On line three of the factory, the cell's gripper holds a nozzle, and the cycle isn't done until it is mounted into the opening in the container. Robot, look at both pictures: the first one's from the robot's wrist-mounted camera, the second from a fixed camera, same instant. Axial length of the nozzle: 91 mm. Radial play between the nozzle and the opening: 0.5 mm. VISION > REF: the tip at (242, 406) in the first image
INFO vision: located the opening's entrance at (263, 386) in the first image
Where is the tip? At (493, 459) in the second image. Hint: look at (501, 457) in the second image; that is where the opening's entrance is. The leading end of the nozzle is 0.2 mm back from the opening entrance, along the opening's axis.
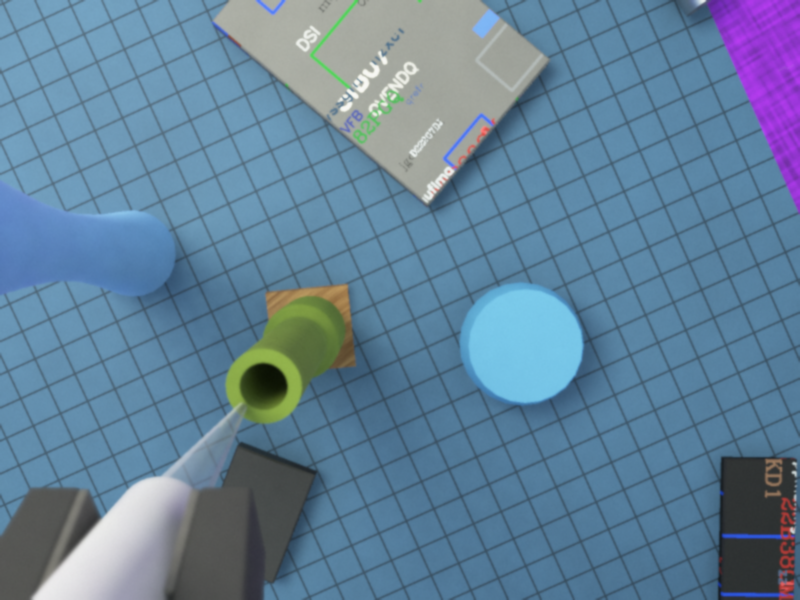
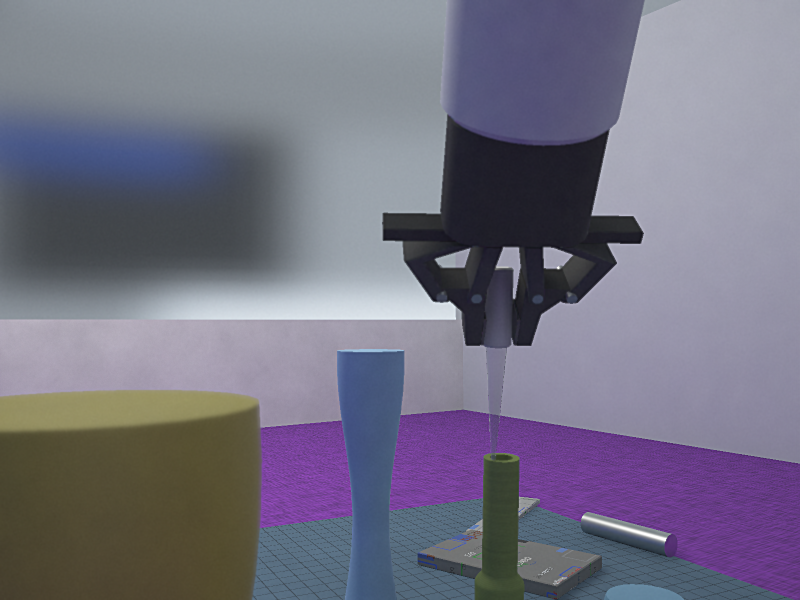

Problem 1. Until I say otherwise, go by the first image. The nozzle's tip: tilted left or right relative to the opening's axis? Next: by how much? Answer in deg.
Left, 0.1°
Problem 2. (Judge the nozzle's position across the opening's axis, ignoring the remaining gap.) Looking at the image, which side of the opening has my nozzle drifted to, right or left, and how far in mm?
Left, 5 mm
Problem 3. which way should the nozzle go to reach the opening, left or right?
right
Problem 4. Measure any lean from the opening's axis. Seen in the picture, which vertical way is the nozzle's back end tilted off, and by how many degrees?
Down, 3.2°
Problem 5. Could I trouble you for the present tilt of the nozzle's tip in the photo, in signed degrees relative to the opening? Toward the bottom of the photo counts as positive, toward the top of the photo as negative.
-3.2°
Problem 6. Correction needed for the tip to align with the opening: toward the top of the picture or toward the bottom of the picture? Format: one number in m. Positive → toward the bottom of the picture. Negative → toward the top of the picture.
-0.005
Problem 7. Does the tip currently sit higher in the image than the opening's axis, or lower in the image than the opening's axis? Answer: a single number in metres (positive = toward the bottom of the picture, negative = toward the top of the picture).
0.005
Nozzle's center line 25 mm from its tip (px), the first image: (214, 447)
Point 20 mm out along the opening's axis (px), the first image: (244, 409)
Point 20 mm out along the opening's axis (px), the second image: (502, 416)
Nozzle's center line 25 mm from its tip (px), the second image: (494, 407)
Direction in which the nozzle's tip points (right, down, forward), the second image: [-0.01, 0.99, 0.11]
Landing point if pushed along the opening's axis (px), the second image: (493, 460)
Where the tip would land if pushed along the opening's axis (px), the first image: (242, 406)
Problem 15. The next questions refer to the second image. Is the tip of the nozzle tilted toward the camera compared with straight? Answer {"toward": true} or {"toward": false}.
{"toward": false}
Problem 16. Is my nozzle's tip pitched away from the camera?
Yes.
